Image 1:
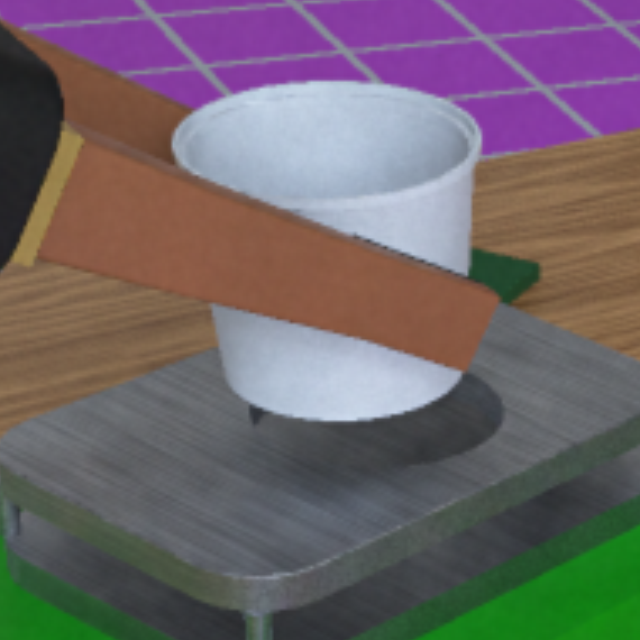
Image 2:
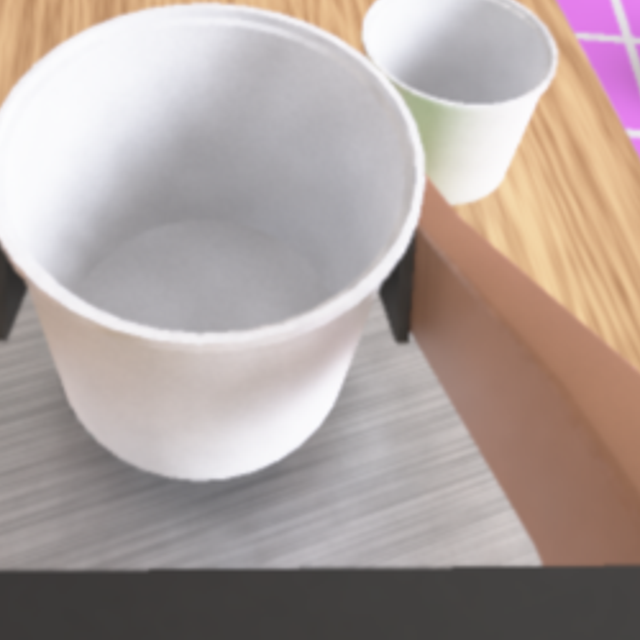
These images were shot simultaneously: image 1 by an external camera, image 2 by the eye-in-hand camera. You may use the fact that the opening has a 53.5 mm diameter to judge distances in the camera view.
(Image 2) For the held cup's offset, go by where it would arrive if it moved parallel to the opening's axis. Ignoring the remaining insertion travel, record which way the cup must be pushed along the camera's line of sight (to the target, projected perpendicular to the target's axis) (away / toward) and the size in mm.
Away, 7.3 mm

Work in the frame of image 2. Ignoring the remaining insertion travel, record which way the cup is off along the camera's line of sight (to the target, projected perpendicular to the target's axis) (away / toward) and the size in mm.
Toward, 7.3 mm

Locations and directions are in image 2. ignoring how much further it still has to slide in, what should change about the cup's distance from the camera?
make it farther

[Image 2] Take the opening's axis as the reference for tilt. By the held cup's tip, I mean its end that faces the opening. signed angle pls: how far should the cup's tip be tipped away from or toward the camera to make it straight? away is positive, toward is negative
-2.6°

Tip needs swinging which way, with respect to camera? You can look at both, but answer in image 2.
Toward the camera.

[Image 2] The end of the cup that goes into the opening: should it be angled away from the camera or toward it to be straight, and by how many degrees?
Toward the camera, 2.6°
